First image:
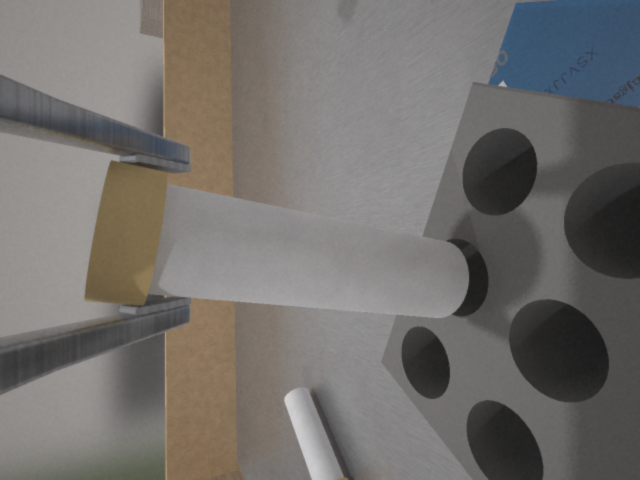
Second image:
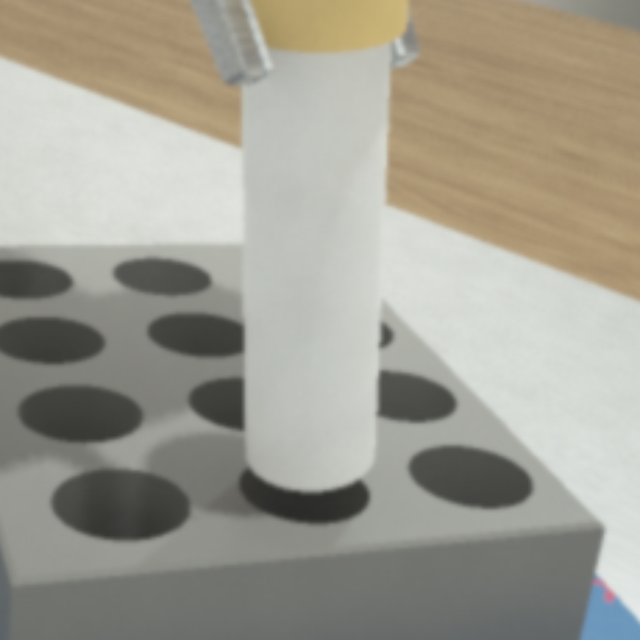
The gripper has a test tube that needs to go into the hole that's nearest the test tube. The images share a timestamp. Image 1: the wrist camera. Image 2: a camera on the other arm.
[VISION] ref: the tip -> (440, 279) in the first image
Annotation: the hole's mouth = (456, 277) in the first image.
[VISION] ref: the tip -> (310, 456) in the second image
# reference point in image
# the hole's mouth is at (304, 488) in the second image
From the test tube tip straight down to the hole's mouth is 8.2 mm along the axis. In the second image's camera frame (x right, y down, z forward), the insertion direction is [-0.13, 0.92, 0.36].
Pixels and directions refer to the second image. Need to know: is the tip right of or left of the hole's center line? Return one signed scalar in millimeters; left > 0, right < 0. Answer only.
-0.2
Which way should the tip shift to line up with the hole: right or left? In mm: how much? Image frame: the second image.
0.2 mm left
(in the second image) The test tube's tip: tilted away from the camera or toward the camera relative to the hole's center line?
away
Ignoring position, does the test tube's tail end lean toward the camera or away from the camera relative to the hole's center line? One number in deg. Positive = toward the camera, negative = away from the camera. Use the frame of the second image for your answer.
7
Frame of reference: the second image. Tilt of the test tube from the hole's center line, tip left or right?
right
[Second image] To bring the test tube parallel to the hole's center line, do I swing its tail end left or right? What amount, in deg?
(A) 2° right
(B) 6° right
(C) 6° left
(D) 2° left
B
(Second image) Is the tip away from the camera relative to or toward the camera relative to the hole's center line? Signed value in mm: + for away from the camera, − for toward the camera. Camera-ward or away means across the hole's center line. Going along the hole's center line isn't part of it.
0.3
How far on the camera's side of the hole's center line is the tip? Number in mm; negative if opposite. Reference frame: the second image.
-0.3
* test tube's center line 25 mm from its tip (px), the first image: (386, 271)
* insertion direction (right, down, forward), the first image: [0.88, 0.00, 0.47]
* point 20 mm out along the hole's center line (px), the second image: (315, 408)
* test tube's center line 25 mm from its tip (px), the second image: (311, 359)
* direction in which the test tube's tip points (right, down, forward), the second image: [-0.02, 0.88, 0.47]
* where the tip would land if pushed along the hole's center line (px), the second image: (305, 488)
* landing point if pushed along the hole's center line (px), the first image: (456, 278)
